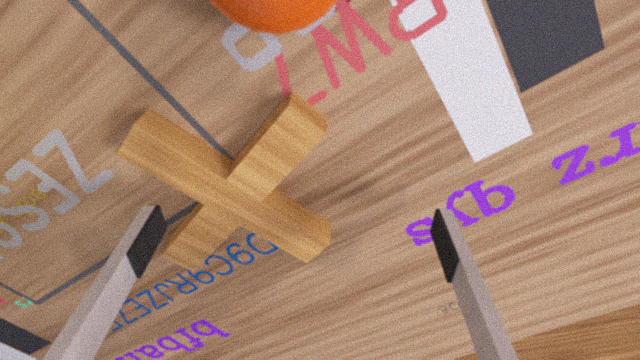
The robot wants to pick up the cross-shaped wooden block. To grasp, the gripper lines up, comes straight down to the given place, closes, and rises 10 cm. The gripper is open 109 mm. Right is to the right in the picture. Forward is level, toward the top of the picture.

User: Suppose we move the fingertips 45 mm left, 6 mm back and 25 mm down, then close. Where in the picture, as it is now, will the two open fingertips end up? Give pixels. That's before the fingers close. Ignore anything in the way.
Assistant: [91, 190] and [320, 193]

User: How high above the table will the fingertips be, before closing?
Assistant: 5 mm

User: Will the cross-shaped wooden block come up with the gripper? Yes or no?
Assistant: Yes
